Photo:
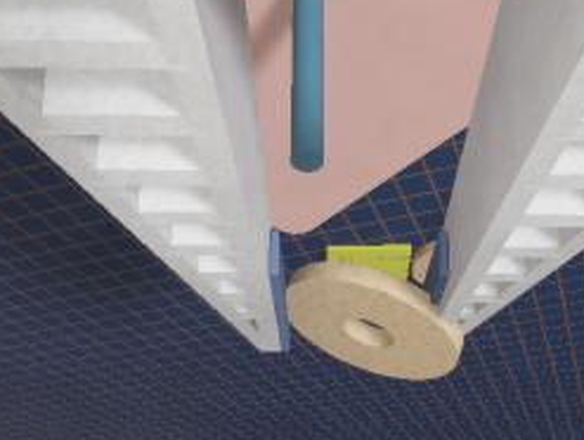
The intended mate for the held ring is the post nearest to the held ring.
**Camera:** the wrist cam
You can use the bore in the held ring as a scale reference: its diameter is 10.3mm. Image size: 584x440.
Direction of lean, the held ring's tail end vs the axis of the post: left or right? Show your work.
Leading end at (375, 315)
10 mm back along its center line: (357, 360)
If it were straight, that would be at (376, 363)
The difference has a component of 18.5 px left
At about 5.29 px/mm, that's 18.5 / 5.29 = 3.5 mm
Its tail end leans asin(3.5 / 10) = 20° that way, so its leading end points right
Final answer: Left

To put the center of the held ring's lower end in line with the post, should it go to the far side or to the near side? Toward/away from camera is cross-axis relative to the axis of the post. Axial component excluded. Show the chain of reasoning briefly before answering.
Leading end at (375, 315), post at (307, 162)
Gap along the axis ≈ 38.5 mm
Pushed straight on, it lands at (371, 147)
Its miss has a component of 14.1 px to the near side
Scale that way ≈ 3.0 px/mm
Offset = 14.1 / 3.0 = 4.7 mm
Final answer: Far side
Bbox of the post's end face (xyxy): [290, 151, 323, 172]
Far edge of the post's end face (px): (307, 172)
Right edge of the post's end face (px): (323, 162)
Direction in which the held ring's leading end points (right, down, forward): [0.34, -0.89, 0.32]
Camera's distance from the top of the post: 18.1 cm
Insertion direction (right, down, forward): [-0.01, -0.95, 0.32]
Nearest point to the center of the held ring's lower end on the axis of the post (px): (305, 326)
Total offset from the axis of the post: 14.4 mm
